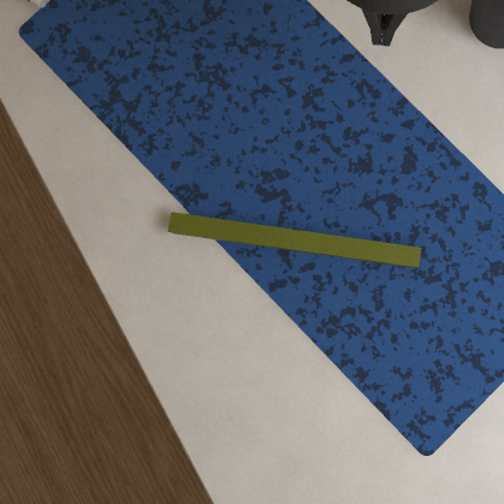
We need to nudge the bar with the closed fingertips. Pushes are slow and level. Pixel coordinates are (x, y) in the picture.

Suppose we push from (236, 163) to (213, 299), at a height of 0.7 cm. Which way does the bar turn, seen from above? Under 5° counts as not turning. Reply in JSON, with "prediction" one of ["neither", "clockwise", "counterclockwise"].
{"prediction": "counterclockwise"}
